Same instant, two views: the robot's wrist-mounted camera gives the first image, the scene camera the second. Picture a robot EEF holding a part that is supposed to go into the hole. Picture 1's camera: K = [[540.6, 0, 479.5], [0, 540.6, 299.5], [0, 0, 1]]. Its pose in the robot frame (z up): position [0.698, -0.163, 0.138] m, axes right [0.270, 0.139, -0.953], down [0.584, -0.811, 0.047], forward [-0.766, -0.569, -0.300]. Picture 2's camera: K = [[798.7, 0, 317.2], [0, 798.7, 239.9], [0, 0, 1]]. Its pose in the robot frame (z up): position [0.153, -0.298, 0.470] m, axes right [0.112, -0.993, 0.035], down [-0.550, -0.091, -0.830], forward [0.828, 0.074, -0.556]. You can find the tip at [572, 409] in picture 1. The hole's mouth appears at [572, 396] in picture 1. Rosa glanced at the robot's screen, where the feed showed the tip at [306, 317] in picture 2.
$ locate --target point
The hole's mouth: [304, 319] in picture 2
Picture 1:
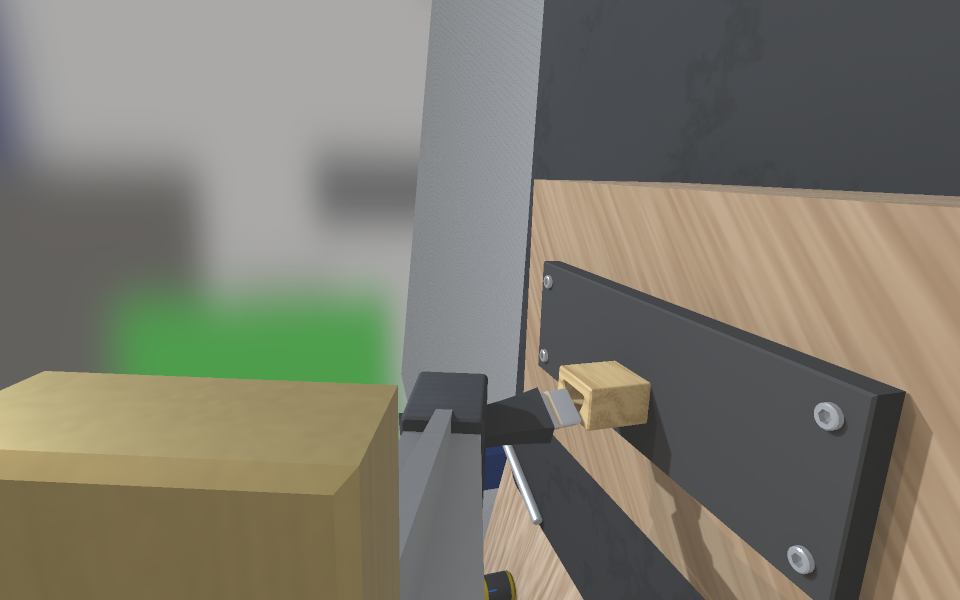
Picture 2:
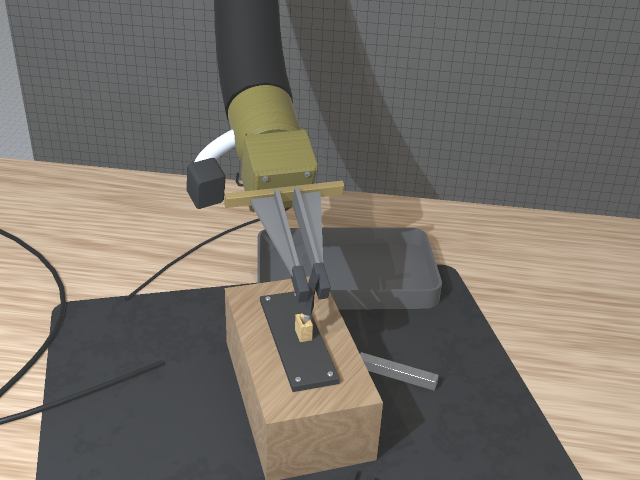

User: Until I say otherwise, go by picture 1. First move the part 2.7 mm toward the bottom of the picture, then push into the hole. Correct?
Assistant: Not yet. That move goes the wrong way. Swing the part's back end 4.2° toward the top of the picture and 4.9° nearer to the camera, pivoting on its tip. Turn it 28.9° anticlockwise, as seen from its back end. Shift the part 2.7 mm toward the top of the picture. Then guide it straight in.
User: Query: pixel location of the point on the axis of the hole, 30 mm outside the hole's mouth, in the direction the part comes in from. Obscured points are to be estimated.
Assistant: [445, 411]
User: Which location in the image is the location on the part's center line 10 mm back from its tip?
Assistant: [531, 417]
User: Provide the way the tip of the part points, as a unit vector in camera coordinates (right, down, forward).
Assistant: [0.96, -0.14, 0.23]
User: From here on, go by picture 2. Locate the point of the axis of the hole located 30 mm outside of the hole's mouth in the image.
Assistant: [305, 288]
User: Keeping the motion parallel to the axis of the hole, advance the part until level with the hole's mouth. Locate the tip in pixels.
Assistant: [306, 318]
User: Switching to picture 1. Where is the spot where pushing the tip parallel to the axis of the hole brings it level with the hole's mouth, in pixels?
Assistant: [574, 408]
